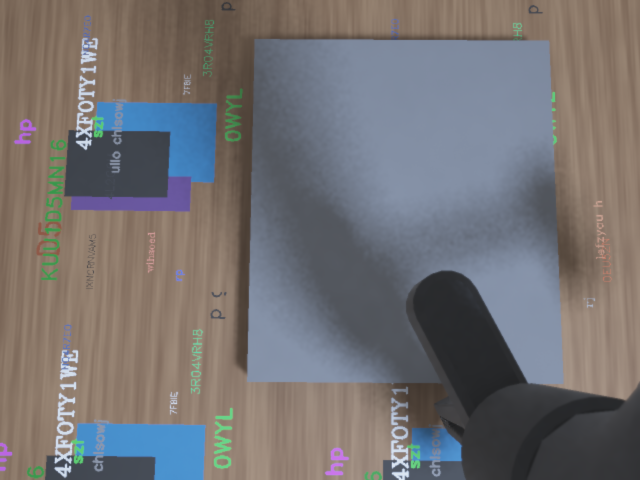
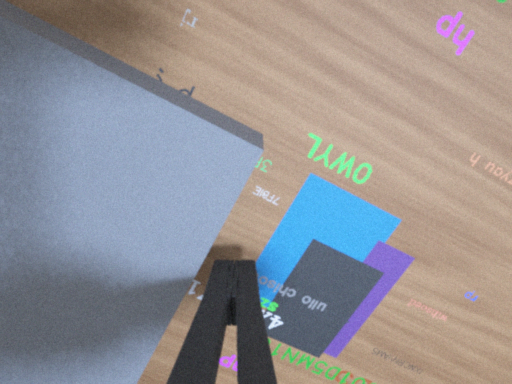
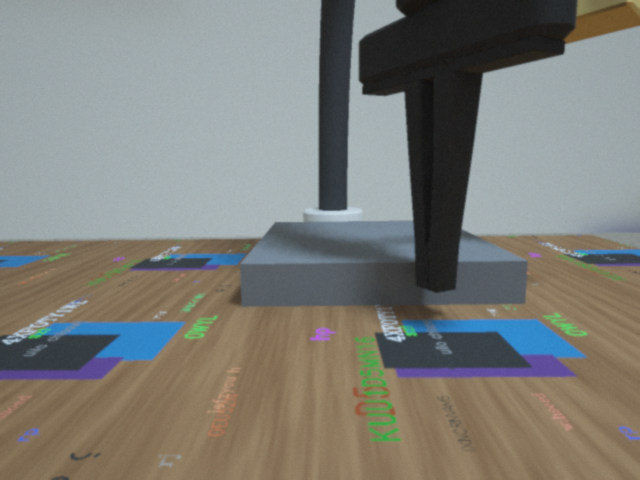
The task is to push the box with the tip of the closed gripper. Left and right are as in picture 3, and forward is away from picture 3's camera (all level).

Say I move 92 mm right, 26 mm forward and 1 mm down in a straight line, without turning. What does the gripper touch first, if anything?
The box
